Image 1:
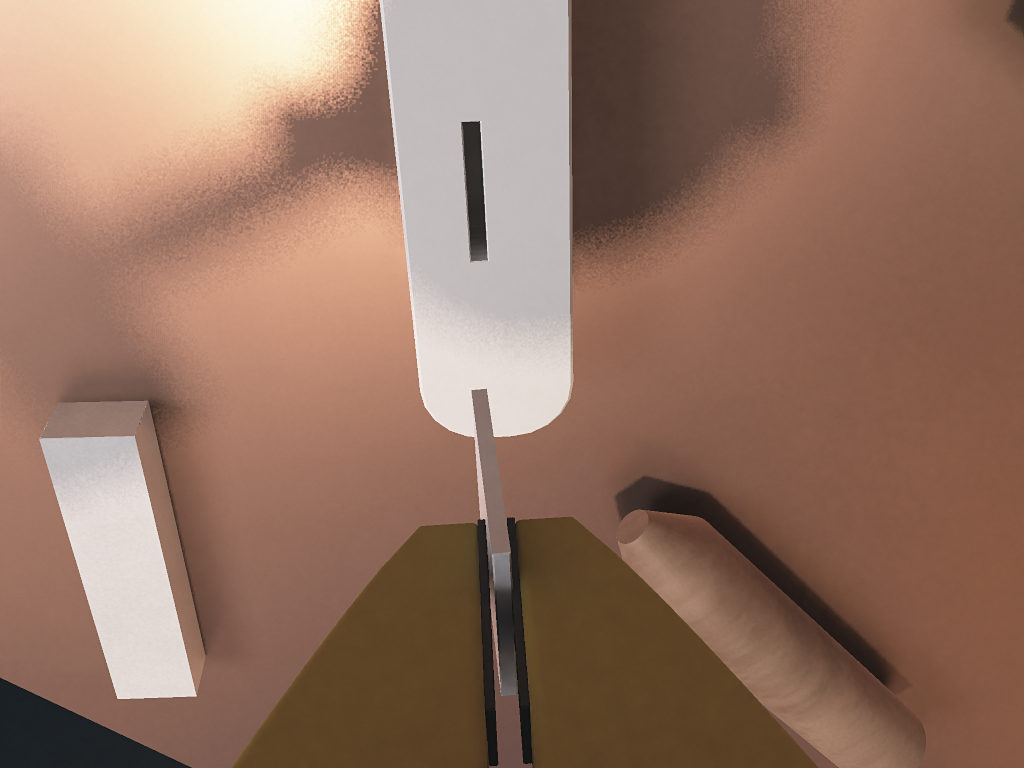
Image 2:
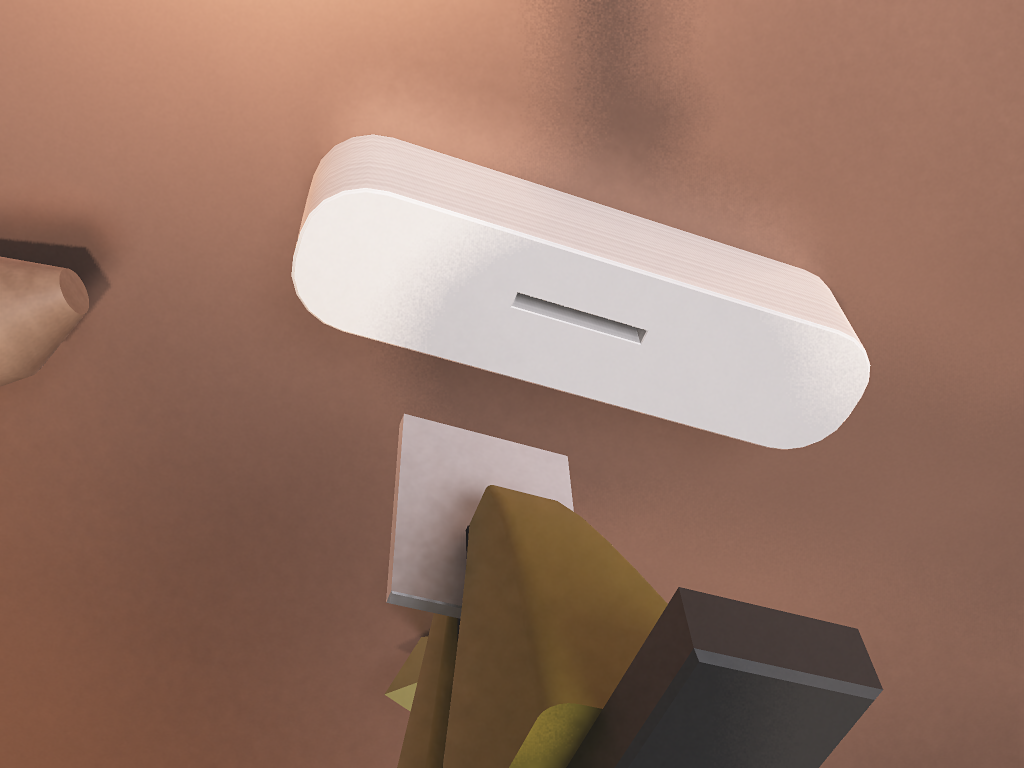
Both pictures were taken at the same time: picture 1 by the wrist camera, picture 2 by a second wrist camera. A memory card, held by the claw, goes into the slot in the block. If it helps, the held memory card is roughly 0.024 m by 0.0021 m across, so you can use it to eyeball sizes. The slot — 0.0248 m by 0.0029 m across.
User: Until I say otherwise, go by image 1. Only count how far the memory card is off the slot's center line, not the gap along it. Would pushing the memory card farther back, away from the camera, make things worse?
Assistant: Yes
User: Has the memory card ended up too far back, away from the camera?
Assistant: Yes
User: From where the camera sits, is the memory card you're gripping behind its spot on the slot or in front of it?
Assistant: Behind
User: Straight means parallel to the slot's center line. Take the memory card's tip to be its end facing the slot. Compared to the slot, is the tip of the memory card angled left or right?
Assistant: Left.
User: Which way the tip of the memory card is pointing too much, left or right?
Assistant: It points too much to the left.
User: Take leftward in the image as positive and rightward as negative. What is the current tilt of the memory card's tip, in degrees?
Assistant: 3°
